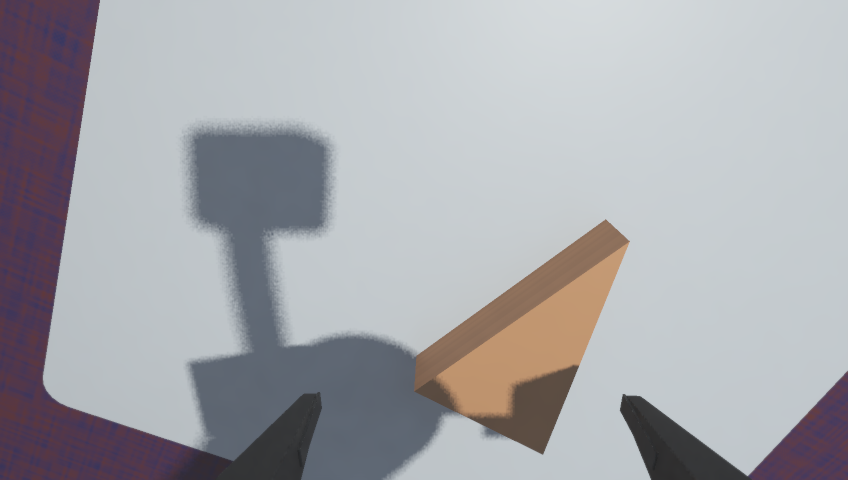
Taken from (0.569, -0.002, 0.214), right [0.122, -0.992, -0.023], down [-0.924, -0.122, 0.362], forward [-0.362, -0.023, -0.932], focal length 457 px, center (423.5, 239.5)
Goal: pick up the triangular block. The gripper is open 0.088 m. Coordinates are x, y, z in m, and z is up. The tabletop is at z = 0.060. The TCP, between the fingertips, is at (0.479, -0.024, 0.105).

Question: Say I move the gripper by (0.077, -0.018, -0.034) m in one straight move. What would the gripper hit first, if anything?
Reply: Nothing
